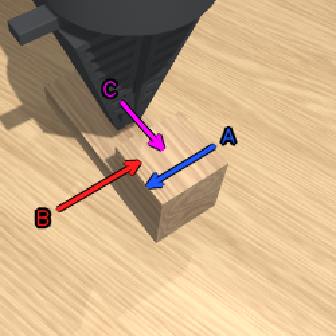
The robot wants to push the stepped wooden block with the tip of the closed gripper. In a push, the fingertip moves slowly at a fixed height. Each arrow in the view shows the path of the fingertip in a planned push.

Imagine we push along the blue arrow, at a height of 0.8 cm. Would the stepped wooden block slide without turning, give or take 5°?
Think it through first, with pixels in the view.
The push goes from [213, 146] to [149, 185].
In the view, it goes mostly left.
The center of mass is at [140, 152]. Projected to the push's height, it's at [139, 159].
The push's line passes below the center of mass.
Pushing left, below the center of mass, turns it clockwise.
Answer: No.
